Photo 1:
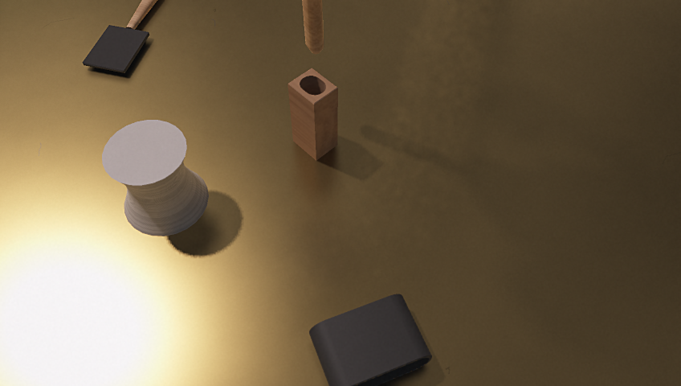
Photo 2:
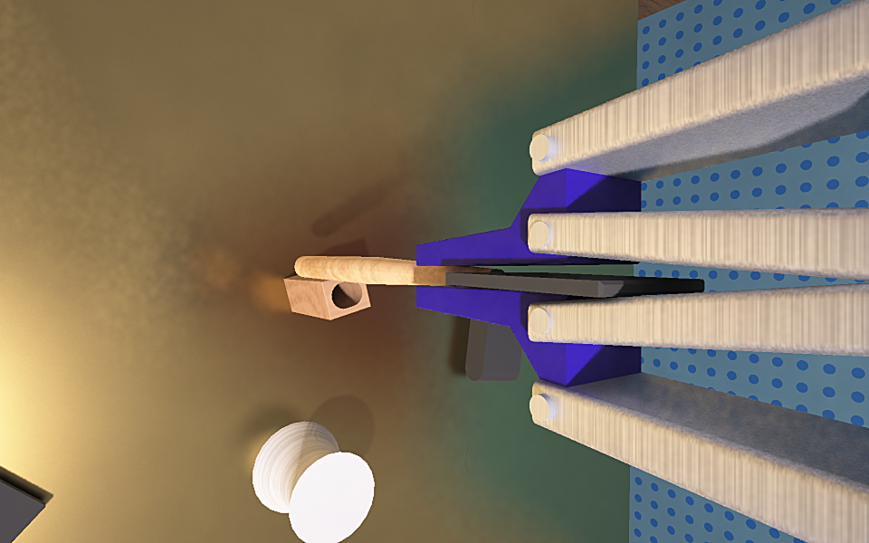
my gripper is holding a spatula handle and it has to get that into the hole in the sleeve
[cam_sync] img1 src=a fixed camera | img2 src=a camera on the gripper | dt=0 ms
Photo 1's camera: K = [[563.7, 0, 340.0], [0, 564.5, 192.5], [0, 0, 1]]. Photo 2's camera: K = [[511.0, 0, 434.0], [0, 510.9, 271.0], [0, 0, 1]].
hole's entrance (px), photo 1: (312, 85)
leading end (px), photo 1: (315, 49)
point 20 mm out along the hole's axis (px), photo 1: (311, 57)
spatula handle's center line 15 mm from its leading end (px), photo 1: (313, 28)
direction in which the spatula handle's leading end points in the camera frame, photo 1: [0.01, 0.56, 0.83]
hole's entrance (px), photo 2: (347, 294)
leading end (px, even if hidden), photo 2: (305, 266)
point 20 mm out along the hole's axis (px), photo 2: (368, 296)
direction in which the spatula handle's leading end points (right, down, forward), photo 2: [-0.57, -0.03, 0.82]
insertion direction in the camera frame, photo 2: [-0.58, -0.01, 0.82]
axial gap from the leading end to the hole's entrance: 3.0 mm
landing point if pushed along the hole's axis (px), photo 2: (302, 266)
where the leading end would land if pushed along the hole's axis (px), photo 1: (315, 53)

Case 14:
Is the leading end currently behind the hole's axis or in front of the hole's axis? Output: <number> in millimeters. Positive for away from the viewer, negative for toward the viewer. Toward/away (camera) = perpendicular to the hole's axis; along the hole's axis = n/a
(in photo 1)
24.4

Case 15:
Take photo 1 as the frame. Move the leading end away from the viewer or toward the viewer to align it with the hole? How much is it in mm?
24.4 mm toward

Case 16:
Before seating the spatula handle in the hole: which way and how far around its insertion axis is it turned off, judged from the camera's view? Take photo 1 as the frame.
clockwise 15°

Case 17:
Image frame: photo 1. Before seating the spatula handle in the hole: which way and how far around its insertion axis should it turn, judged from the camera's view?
counterclockwise 15°

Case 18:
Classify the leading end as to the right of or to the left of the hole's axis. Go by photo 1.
right

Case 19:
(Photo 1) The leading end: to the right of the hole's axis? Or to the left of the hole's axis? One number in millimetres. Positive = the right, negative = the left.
2.1

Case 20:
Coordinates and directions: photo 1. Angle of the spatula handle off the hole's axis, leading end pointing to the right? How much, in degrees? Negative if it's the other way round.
1

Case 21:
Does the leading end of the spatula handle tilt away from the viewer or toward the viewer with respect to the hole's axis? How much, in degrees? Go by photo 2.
1 degree away

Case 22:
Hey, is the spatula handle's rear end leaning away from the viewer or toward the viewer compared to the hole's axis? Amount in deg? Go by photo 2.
1 degree toward
